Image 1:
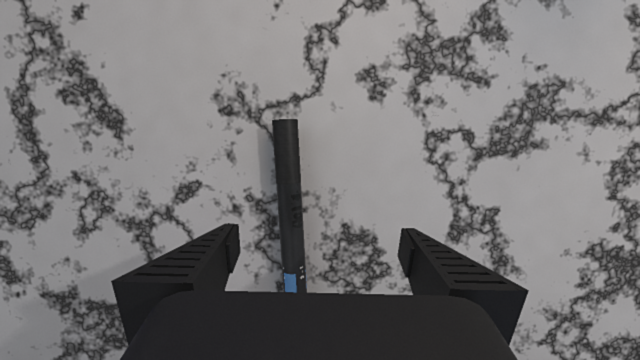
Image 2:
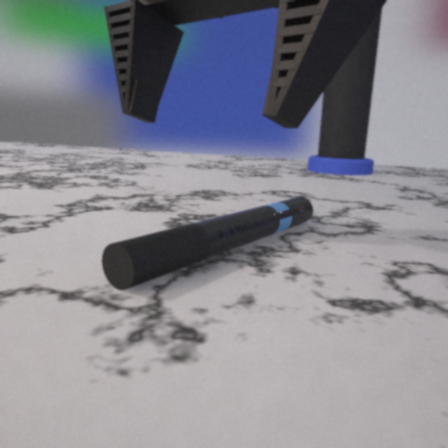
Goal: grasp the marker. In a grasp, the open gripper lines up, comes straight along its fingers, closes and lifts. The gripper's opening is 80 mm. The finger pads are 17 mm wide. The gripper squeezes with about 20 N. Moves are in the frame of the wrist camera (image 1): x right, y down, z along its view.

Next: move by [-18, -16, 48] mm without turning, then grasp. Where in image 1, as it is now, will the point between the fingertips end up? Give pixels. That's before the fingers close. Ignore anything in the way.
[291, 202]

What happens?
It's held firmly, and lifts cleanly.

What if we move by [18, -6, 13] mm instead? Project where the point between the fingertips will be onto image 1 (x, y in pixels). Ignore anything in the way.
[352, 225]

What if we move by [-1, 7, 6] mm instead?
[317, 251]
